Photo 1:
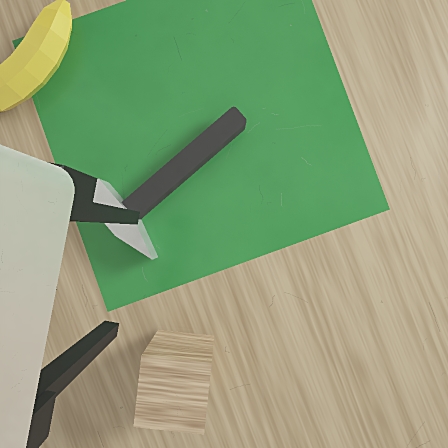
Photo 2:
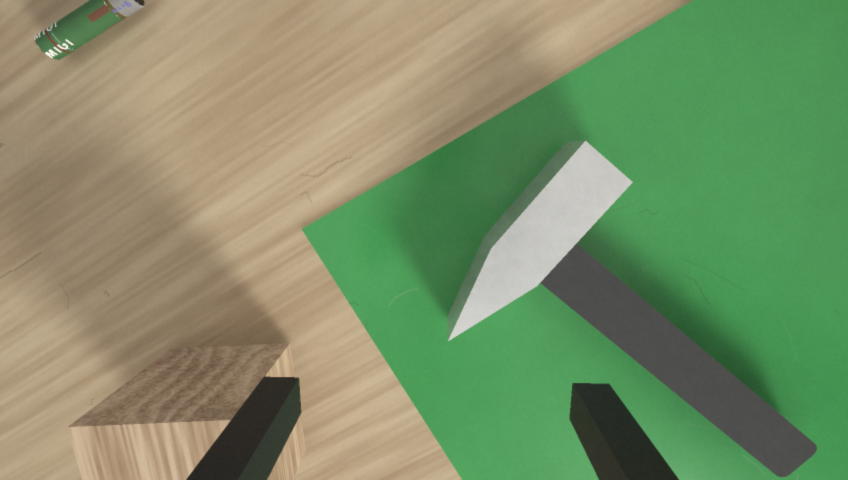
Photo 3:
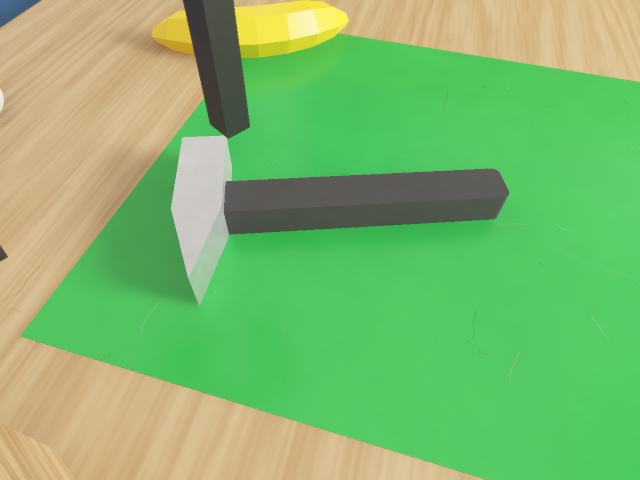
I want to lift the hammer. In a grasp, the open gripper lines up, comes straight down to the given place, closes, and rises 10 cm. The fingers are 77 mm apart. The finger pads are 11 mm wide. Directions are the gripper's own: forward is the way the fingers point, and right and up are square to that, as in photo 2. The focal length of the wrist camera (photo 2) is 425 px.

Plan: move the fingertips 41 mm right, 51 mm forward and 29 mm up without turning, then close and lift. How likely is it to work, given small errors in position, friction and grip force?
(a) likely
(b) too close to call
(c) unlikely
c

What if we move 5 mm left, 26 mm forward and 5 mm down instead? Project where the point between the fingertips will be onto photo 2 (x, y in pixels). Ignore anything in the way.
[419, 365]

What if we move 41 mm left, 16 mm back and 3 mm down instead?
[274, 439]

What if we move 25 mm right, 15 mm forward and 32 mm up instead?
[518, 274]

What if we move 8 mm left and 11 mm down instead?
[405, 428]

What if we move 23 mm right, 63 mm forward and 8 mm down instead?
[487, 329]

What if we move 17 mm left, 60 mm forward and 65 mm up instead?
[393, 159]

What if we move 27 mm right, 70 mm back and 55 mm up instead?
[707, 305]
